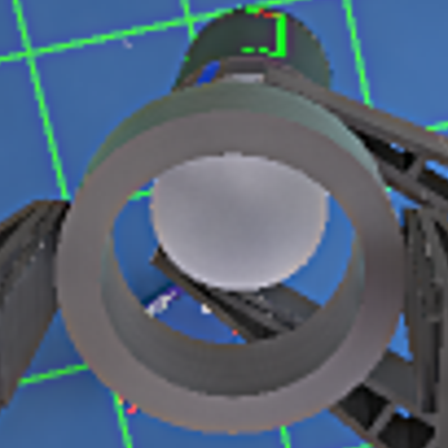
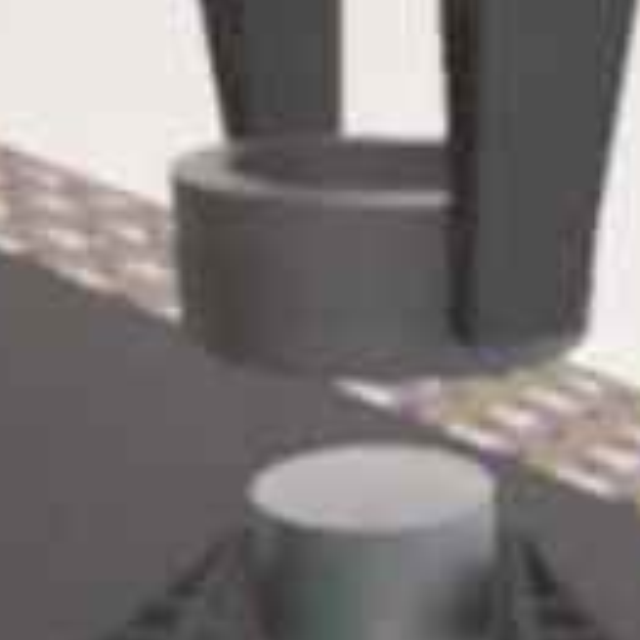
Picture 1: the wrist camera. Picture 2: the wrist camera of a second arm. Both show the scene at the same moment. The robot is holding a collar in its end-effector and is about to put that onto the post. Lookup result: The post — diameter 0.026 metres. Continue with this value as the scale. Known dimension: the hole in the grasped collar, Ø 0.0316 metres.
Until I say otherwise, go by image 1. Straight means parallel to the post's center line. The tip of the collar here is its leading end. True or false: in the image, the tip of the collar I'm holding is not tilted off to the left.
False
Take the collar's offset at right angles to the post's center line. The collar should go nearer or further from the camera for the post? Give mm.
Further, 2.2 mm.
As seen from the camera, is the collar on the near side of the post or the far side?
near
